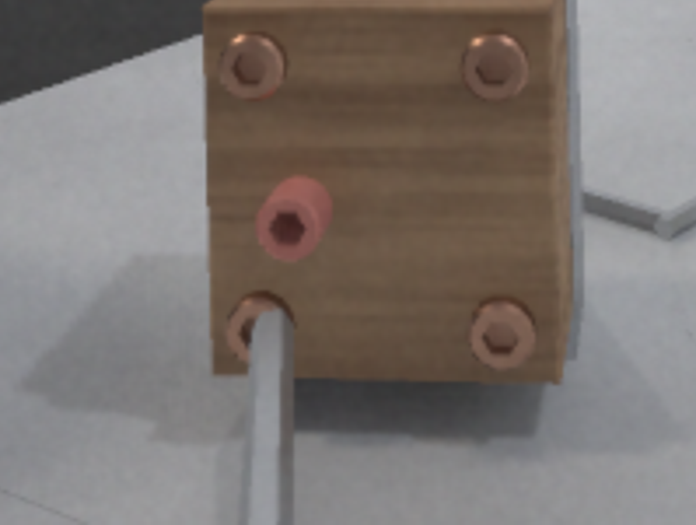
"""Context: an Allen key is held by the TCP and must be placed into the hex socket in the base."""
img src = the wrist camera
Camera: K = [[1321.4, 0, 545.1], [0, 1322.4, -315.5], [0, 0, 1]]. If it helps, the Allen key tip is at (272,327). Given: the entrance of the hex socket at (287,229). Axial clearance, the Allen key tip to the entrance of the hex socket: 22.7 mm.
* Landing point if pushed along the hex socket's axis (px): (344,210)
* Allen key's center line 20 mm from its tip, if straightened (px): (177,484)
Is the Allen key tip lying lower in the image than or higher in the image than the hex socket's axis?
Higher
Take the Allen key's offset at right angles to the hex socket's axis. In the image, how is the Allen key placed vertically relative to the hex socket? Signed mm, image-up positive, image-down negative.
+2.0 mm
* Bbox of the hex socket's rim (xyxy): [268, 212, 305, 246]
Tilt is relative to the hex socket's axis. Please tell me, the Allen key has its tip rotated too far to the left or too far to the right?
Too far to the left.
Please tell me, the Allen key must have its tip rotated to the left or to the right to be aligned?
To the right.
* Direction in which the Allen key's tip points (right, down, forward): [-0.19, 0.00, 0.98]
